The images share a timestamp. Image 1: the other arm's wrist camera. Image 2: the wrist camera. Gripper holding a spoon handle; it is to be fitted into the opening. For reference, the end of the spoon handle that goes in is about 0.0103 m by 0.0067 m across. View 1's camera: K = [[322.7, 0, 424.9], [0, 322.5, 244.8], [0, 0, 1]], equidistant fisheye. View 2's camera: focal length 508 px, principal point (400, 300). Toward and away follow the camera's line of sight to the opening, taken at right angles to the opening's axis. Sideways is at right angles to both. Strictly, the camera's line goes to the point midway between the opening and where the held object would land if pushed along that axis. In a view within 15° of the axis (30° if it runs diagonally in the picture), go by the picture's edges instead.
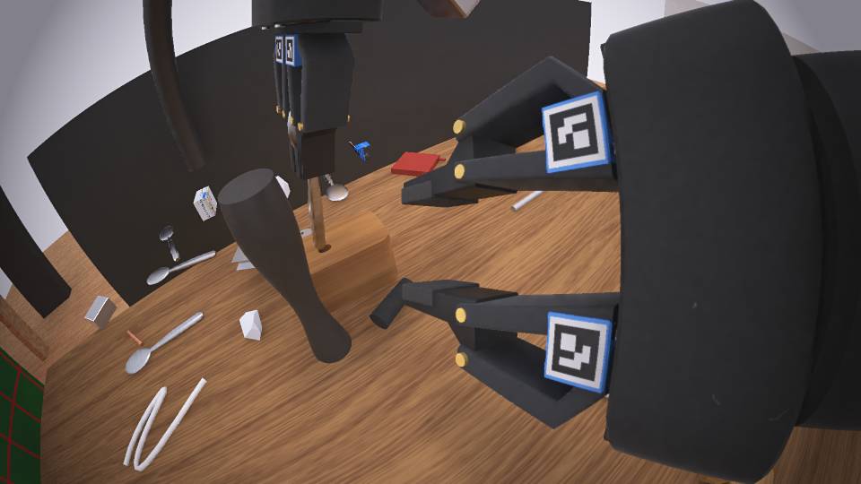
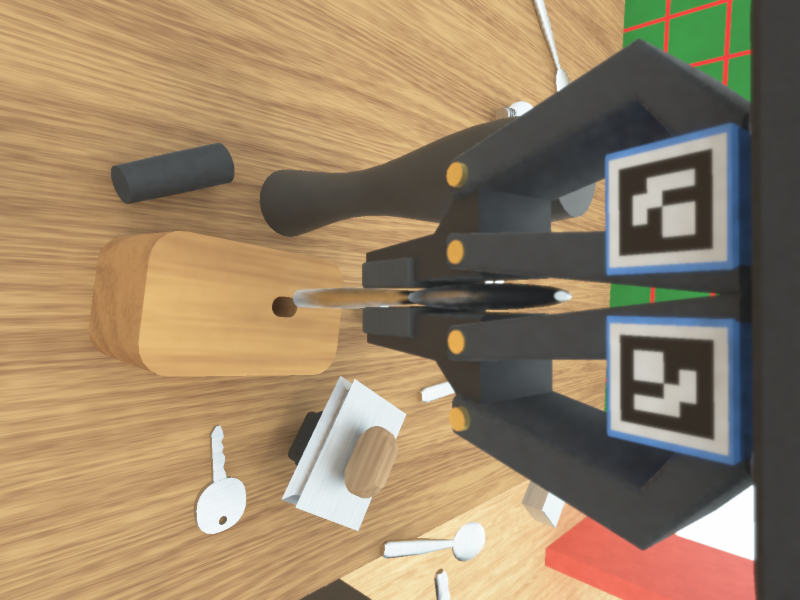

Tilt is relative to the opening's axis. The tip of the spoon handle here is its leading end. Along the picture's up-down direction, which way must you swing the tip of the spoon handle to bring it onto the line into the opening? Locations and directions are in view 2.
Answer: Upward
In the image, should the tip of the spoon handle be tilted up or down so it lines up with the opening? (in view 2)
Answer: up
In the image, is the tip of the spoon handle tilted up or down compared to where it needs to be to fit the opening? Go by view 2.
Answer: down
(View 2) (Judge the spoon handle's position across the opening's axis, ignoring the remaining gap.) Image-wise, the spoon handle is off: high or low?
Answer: High
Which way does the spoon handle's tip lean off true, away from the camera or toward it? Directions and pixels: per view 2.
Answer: Away
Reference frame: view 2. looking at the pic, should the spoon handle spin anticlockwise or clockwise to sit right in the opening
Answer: clockwise
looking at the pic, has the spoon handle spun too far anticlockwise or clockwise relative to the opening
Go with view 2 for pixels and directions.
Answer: anticlockwise
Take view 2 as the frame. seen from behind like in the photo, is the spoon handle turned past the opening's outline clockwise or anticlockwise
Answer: anticlockwise
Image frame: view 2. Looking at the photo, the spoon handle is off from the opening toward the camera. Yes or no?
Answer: No
